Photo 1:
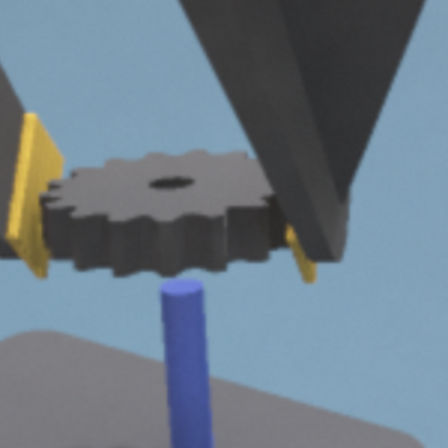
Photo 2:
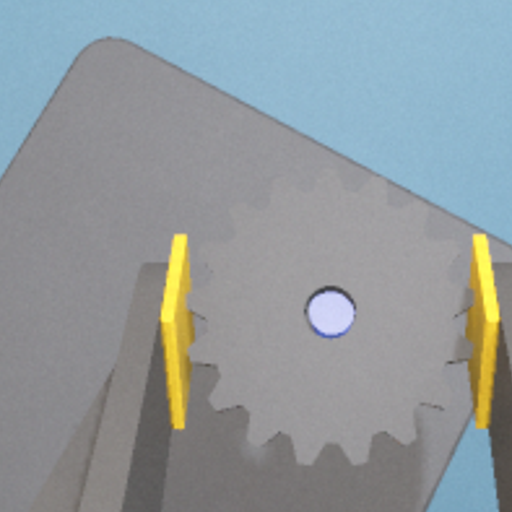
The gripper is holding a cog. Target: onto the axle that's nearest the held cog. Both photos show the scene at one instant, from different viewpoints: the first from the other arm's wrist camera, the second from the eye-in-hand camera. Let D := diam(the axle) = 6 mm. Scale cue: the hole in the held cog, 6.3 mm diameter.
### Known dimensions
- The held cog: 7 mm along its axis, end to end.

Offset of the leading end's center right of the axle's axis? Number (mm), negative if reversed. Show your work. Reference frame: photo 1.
Leading end at [174, 236], axle at [181, 286]
Gap along the axis ≈ 7.7 mm
Pushed straight on, it lands at [178, 289]
Its miss has a component of 3.6 px left
Scale that way ≈ 7.4 px/mm
Offset = 3.6 / 7.4 = 0.5 mm
So: -0.5
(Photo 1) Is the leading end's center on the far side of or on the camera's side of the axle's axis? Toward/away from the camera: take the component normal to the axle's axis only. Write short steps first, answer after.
Leading end at [174, 236], axle at [181, 286]
Gap along the axis ≈ 7.7 mm
Pushed straight on, it lands at [178, 289]
Its miss has a component of 2.8 px towards the camera
Scale that way ≈ 2.56 px/mm
Offset = 2.8 / 2.56 = 1.1 mm
So: camera's side
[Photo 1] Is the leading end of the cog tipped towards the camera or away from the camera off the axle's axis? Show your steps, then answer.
Leading end at [174, 236]
10 mm back along its center line: [170, 164]
If it were straight, that would be at [169, 164]
The difference has a component of 0.7 px away from the camera
At about 2.14 px/mm, that's 0.7 / 2.14 = 0.3 mm
Its back end leans asin(0.3 / 10) = 2° that way, so its leading end points towards the camera
So: towards
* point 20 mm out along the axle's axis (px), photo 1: [172, 145]
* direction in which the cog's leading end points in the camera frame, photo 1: [0.11, 0.93, 0.35]
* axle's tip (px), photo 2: [331, 311]
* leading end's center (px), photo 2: [330, 317]
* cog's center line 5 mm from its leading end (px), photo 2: [330, 313]
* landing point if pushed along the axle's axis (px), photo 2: [330, 320]
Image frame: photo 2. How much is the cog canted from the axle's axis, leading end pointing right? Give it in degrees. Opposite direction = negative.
0
